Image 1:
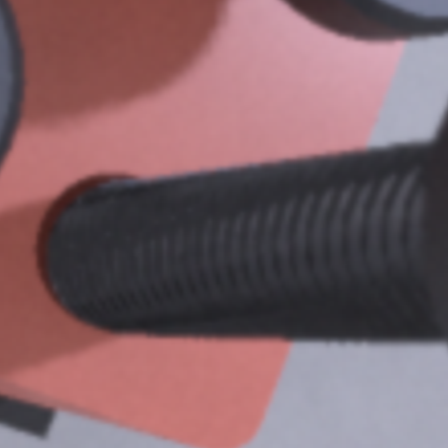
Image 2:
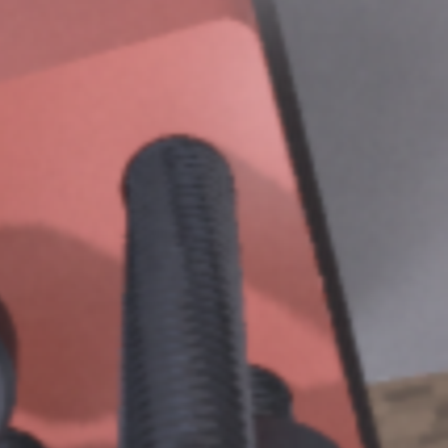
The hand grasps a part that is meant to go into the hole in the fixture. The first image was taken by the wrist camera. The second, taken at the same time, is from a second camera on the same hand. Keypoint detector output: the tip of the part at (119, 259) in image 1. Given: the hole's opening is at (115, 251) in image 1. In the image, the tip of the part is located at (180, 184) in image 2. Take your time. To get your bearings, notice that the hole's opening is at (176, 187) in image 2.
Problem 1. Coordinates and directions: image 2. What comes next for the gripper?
Tilt the part's tail end 3° to the right, pivoting on its tip. Move the part 0.6 mm to the left and 0.6 mm away from the viewer. Then push it straight in.
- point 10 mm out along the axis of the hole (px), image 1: (154, 254)
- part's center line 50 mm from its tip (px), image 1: (357, 246)
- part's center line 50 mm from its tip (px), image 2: (184, 380)
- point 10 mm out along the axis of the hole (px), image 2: (180, 219)
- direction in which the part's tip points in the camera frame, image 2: [0.02, -0.63, 0.77]
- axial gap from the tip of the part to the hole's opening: 0.5 mm
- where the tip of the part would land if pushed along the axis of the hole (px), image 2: (180, 183)
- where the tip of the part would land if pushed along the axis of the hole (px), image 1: (117, 259)
